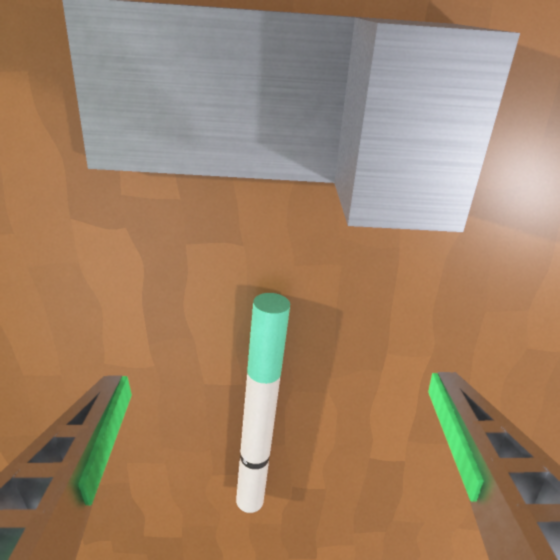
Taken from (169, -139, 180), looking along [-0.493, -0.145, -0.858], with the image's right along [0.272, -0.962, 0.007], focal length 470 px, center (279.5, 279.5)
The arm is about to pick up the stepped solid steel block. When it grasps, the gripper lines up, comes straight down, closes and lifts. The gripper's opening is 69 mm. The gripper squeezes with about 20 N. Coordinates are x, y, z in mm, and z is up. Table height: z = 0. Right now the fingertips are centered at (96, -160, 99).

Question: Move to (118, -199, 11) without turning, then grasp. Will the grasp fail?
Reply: Yes.

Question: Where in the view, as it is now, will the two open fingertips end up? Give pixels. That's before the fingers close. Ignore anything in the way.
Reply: (300, 200) and (482, 198)

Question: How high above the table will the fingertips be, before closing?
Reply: 11 mm

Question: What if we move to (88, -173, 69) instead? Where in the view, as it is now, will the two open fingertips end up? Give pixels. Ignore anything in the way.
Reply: (198, 342) and (431, 339)

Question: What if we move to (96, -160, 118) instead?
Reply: (101, 453) and (454, 449)
